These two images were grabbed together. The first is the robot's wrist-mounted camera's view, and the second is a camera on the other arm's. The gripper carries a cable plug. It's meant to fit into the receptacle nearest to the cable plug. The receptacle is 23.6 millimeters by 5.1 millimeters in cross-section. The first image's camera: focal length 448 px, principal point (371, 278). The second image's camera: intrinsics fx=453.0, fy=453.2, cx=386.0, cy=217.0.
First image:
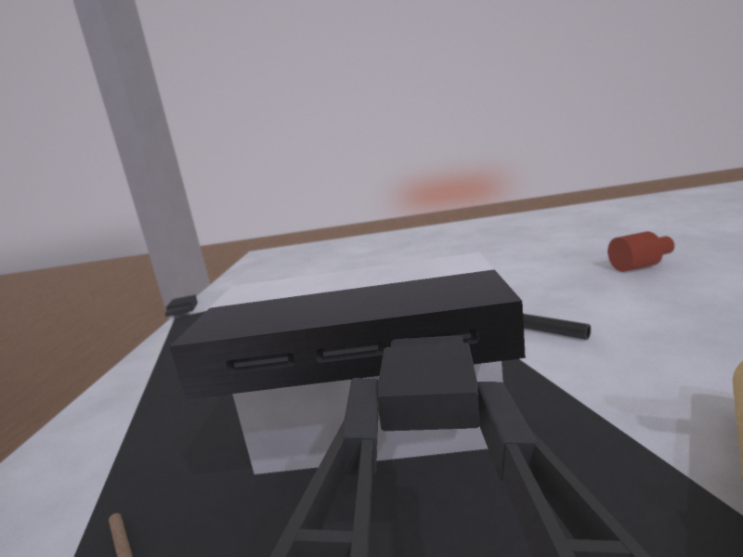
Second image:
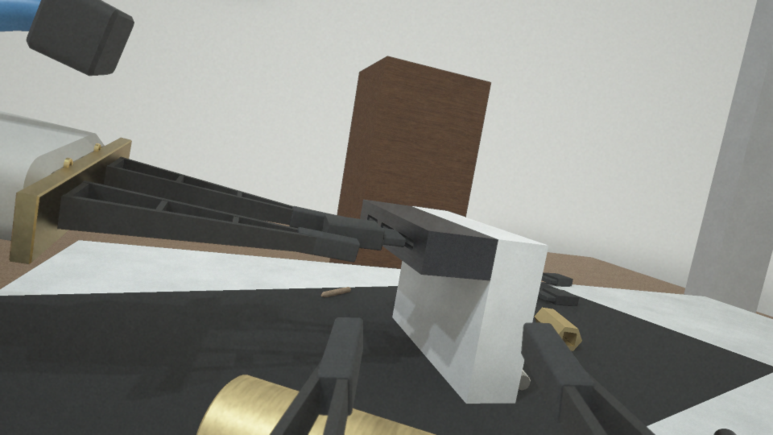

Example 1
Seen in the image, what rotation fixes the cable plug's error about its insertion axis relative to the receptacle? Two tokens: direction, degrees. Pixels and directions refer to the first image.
anticlockwise 2

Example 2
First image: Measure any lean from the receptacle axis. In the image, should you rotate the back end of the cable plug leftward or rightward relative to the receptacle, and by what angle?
Rightward, 5°

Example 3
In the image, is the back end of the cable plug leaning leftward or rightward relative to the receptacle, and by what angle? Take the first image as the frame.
Leftward, 5°

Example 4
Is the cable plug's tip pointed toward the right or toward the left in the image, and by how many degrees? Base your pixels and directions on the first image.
Toward the right, 5°

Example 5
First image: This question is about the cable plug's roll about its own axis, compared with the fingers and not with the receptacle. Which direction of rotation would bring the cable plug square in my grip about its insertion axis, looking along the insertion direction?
Clockwise

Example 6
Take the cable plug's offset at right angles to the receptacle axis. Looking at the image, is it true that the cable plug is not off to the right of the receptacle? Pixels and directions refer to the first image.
Yes

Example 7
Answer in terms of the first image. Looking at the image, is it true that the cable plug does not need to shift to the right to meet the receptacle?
No

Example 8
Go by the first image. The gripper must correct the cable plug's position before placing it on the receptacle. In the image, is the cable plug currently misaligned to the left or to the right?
To the left
